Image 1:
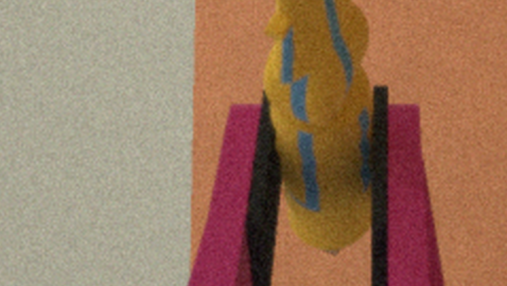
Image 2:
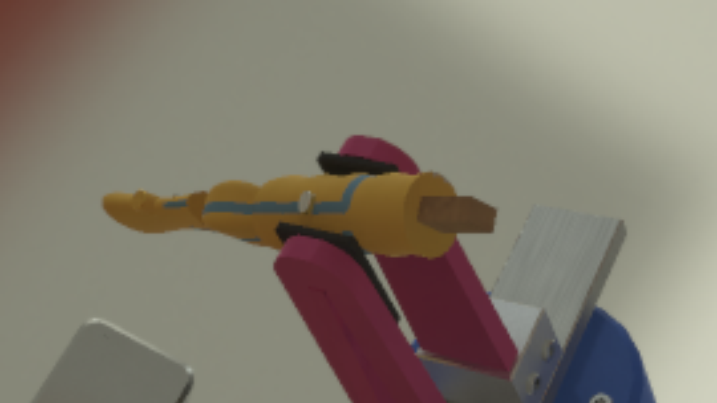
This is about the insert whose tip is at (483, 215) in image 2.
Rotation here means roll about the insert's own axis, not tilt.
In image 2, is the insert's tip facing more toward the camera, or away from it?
toward
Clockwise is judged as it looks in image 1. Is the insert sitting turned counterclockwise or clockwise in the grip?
clockwise
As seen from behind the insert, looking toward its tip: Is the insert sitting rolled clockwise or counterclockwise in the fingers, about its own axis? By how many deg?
22° clockwise
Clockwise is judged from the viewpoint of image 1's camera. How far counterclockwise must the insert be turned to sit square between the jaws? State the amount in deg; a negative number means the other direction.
22
